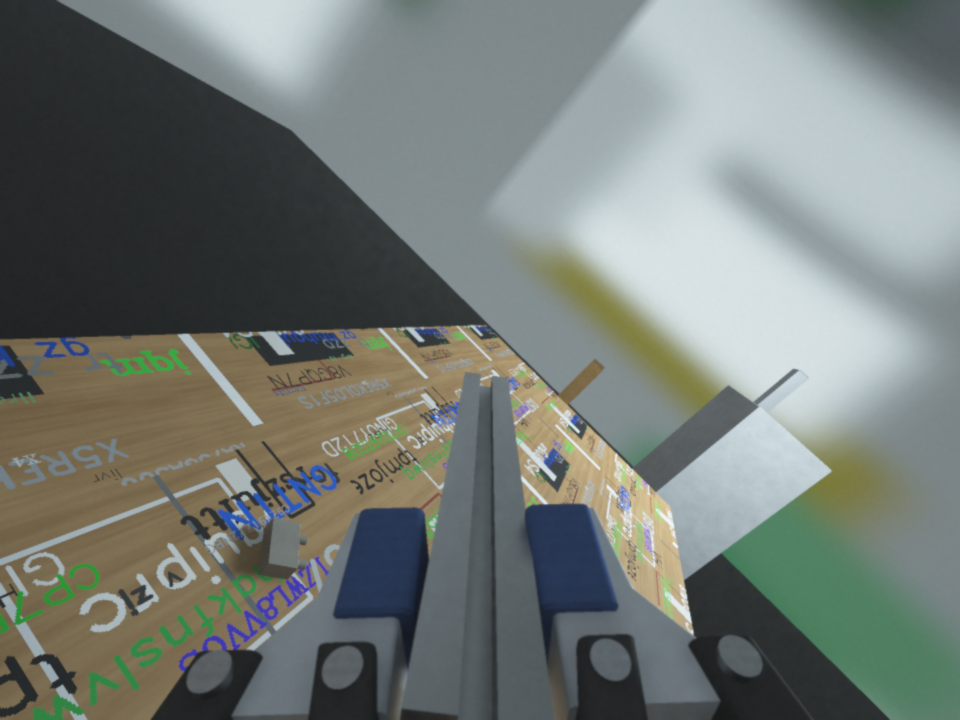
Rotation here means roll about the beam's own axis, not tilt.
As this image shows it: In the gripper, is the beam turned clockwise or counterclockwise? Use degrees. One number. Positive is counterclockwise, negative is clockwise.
-8

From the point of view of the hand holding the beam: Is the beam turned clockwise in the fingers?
Yes

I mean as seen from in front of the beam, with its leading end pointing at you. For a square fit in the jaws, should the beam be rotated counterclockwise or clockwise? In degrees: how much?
Clockwise, 8°

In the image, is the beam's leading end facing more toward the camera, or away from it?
Away
